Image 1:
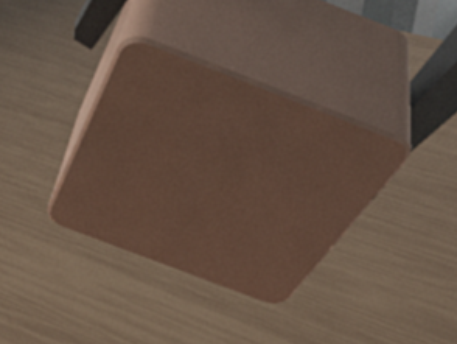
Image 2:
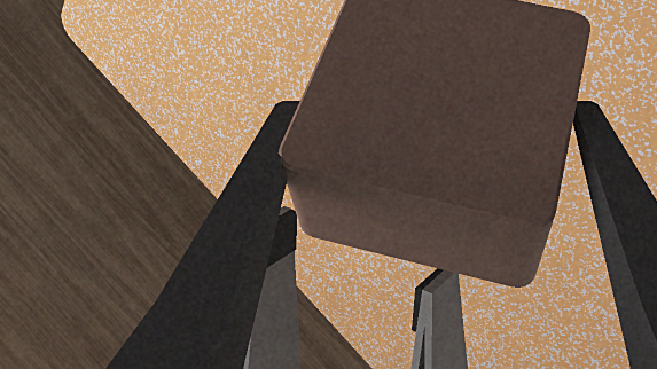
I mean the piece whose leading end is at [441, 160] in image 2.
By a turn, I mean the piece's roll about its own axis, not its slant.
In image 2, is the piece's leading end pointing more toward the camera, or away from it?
away
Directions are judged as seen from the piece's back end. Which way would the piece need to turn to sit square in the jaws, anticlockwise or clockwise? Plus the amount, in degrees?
14.5° anticlockwise
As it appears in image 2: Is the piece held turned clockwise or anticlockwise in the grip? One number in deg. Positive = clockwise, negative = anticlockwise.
14.5
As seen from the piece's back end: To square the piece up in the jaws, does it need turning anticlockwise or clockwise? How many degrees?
14.5° anticlockwise
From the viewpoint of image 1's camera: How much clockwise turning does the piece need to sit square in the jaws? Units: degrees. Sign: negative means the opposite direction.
14.5
